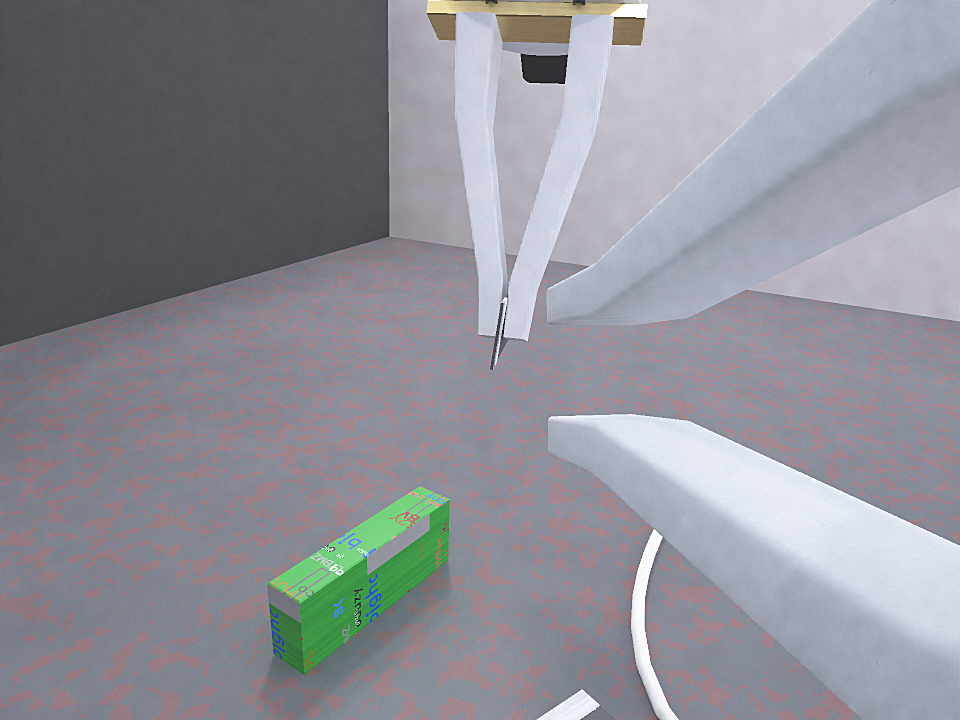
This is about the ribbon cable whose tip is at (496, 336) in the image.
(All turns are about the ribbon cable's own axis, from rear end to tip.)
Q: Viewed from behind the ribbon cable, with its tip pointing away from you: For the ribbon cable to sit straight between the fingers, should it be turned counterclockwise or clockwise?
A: clockwise

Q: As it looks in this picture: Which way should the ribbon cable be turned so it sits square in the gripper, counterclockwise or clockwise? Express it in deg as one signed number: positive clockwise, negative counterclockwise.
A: -6
